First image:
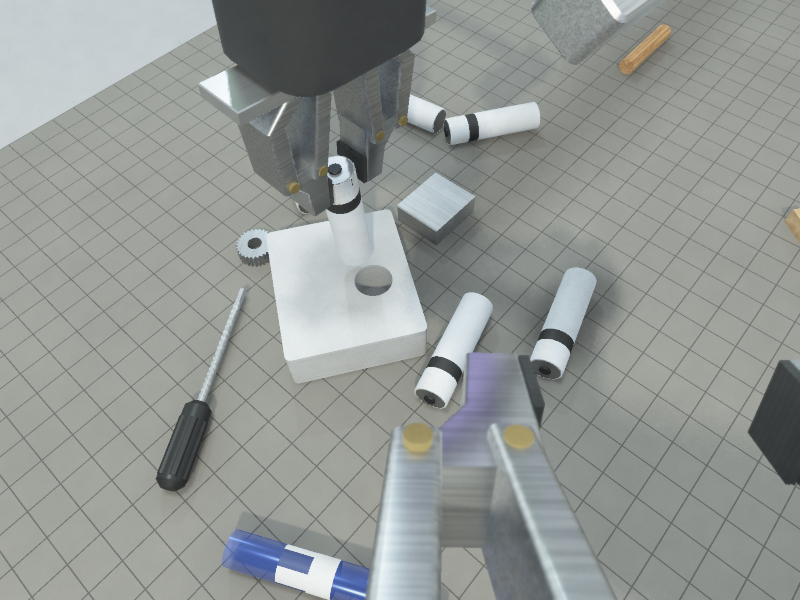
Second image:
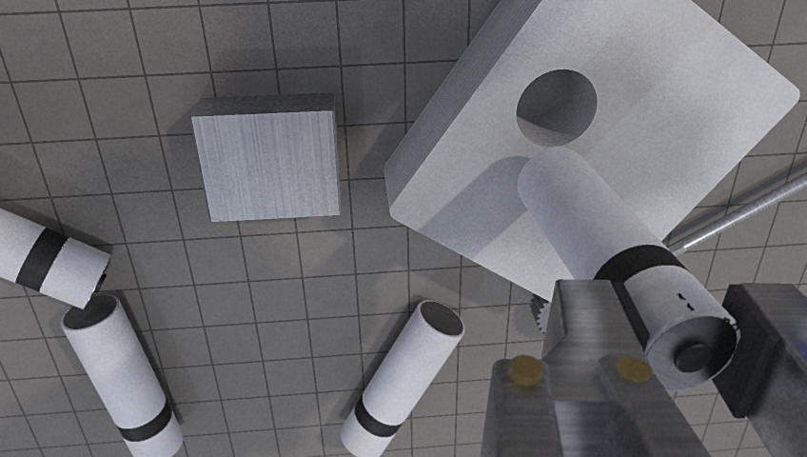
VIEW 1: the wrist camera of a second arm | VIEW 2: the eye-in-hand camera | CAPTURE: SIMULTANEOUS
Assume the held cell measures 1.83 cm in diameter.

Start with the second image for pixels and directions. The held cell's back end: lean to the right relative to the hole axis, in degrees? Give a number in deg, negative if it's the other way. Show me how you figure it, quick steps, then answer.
Tip at [551, 179]
50 mm back along its center line: [647, 300]
If it were straight, that would be at [627, 301]
The difference has a component of 20.8 px to the right
At about 5.15 px/mm, that's 20.8 / 5.15 = 4.0 mm
Its back end leans asin(4.0 / 50) = 5° that way, so its tip points to the left
Final answer: +5

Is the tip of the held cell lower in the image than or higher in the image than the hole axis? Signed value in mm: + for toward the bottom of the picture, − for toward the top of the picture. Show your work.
Tip at [551, 179], hole at [556, 109]
Gap along the axis ≈ 9.8 mm
Pushed straight in, it lands at [541, 162]
Its miss has a component of 53.2 px toward the bottom of the picture
Scale that way ≈ 3.56 px/mm
Offset = 53.2 / 3.56 = 14.9 mm
Final answer: +14.9
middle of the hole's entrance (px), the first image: [373, 280]
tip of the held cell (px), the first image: [355, 252]
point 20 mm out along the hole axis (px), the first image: [371, 257]
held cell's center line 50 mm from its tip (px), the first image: [340, 191]
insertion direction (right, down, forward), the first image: [0.03, 0.55, 0.83]
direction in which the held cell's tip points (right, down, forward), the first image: [0.09, 0.50, 0.86]
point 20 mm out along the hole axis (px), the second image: [582, 141]
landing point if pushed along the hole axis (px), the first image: [357, 263]
